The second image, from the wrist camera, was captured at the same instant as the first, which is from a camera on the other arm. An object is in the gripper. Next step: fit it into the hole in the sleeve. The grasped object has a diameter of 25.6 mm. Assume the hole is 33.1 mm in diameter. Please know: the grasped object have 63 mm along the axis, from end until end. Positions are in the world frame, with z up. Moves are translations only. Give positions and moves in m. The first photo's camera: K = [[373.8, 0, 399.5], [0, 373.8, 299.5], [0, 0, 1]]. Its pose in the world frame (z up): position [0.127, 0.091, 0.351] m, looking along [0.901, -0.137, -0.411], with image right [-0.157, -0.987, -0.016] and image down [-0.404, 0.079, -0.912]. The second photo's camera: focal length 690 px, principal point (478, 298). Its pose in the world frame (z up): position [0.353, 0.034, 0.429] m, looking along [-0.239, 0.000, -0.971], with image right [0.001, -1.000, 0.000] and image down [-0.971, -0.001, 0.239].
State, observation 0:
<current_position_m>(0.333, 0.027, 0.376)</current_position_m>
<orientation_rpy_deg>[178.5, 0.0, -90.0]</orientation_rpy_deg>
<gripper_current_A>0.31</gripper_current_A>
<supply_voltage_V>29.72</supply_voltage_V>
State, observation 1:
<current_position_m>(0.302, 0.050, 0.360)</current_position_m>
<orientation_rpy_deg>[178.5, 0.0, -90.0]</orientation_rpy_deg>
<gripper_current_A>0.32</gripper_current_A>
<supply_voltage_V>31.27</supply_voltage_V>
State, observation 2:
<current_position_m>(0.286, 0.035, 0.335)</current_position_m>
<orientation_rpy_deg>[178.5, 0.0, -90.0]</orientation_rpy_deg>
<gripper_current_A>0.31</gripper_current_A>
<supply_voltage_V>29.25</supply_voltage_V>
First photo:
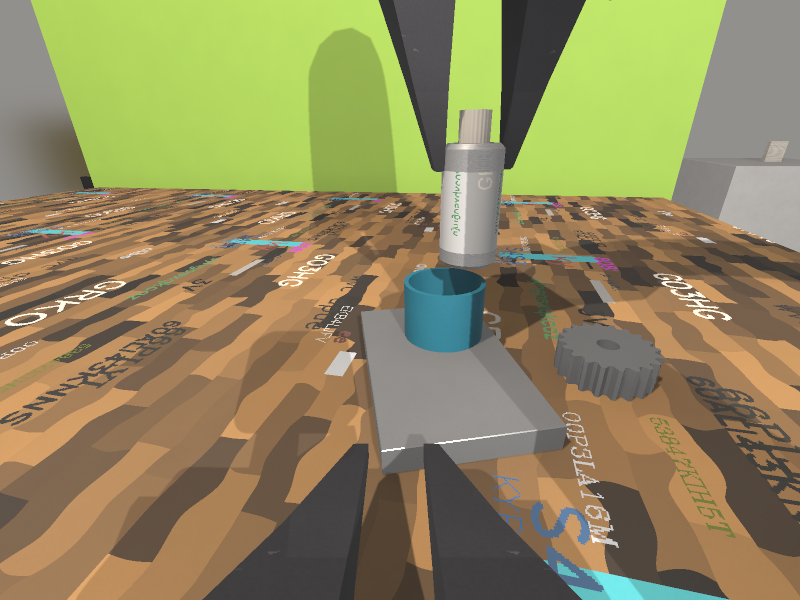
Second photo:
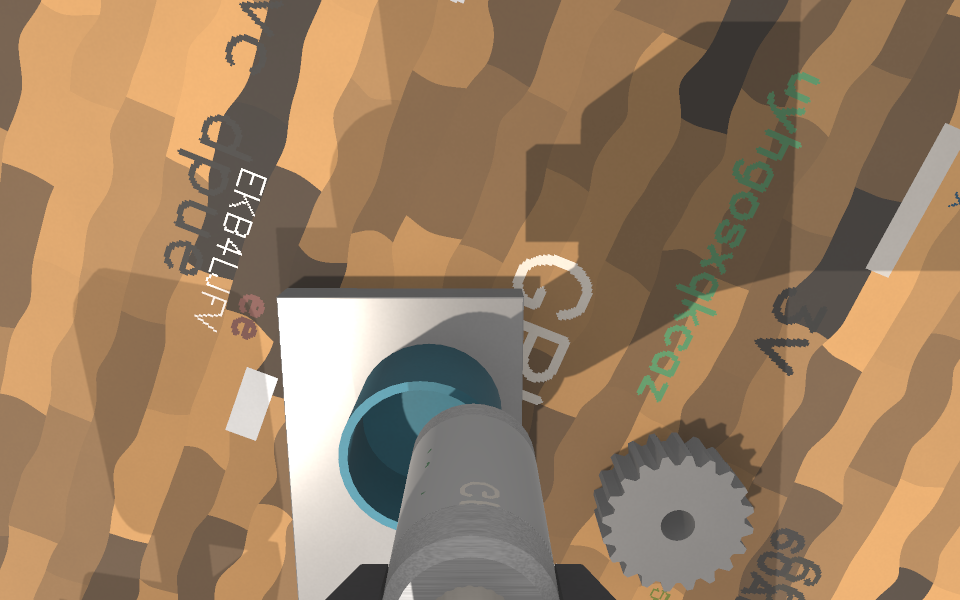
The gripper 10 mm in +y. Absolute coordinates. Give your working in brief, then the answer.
Now at (0.286, 0.035, 0.335)
Move by (0.000, 0.010, 0.000)
x: 0.286 + 0.000 = 0.286
y: 0.035 + 0.010 = 0.045
z: 0.335 + 0.000 = 0.335
Answer: (0.286, 0.045, 0.335)
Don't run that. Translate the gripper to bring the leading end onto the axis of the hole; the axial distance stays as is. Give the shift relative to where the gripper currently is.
(-0.004, 0.012, 0.000)
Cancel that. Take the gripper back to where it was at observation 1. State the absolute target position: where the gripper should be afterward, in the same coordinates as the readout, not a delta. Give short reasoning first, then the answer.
Now at (0.286, 0.035, 0.335)
Move by (0.016, 0.015, 0.025)
x: 0.286 + 0.016 = 0.302
y: 0.035 + 0.015 = 0.050
z: 0.335 + 0.025 = 0.360
Answer: (0.302, 0.050, 0.360)
